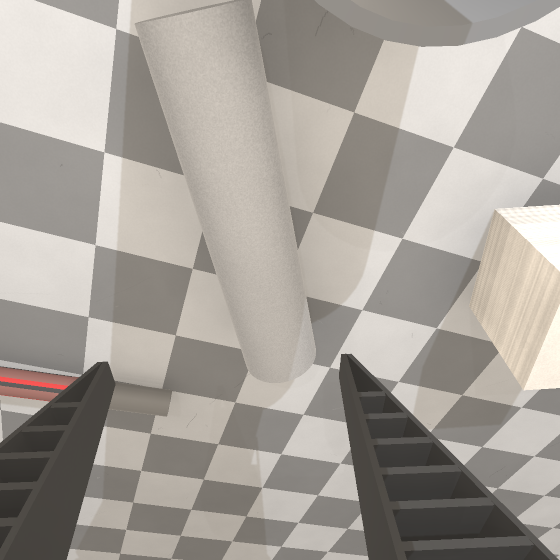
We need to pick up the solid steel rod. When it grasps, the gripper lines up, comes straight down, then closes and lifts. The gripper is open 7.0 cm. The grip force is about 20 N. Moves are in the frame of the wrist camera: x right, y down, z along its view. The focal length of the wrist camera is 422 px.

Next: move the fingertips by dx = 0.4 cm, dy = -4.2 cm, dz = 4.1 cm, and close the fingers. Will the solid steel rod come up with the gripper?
No.

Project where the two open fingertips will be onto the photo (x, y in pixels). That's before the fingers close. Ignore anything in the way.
[161, 246] and [334, 241]

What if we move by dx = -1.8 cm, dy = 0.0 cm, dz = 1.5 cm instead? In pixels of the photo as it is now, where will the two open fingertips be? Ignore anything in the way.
[78, 363] and [283, 356]

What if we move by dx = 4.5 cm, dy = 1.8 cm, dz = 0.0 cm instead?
[260, 433] and [486, 424]
